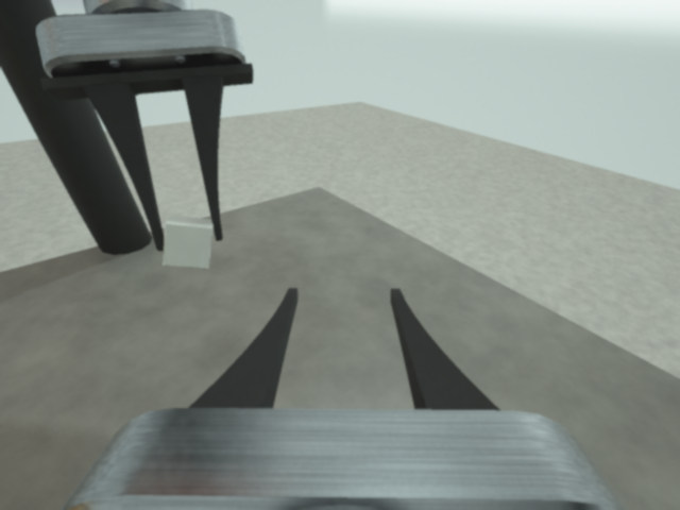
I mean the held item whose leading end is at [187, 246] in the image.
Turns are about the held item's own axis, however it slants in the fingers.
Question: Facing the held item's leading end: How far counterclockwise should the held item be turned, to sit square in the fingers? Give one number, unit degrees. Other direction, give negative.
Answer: 17.0
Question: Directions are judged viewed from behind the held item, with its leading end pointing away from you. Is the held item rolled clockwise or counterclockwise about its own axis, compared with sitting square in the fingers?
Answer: Counterclockwise
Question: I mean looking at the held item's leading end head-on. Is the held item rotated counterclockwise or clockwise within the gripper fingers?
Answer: Clockwise
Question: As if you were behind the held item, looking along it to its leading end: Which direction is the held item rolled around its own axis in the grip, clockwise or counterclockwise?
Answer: Counterclockwise
